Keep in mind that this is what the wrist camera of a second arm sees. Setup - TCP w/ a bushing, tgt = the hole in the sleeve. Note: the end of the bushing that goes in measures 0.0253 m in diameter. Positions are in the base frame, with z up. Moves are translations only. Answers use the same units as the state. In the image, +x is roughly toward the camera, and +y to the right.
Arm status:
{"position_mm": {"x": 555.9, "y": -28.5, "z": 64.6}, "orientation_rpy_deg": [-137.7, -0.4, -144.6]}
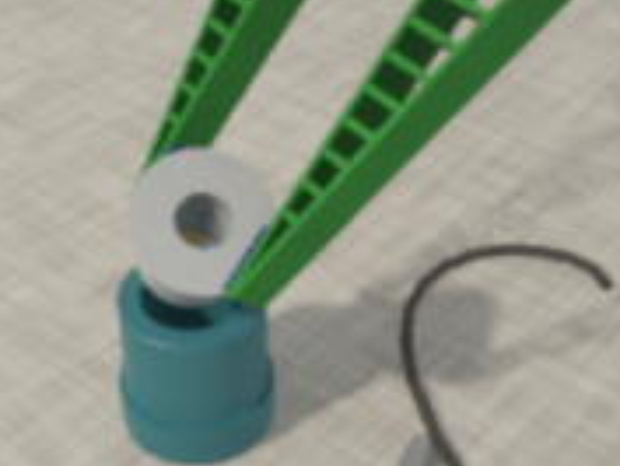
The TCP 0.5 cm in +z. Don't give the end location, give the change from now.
{"x": 0.0, "y": 0.0, "z": 5.0}
